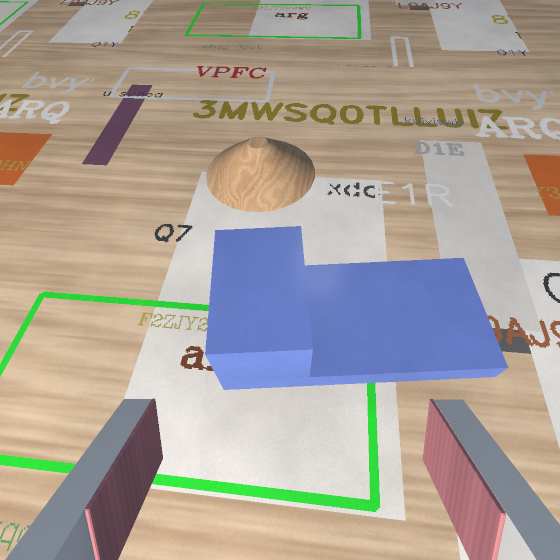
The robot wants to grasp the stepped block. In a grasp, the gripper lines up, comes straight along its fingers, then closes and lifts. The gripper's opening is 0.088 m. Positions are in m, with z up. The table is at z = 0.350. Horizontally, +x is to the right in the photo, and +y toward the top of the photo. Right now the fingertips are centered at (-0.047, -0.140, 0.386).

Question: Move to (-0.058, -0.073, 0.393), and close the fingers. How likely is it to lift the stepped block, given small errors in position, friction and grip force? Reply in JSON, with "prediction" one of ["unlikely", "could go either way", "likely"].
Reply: {"prediction": "likely"}
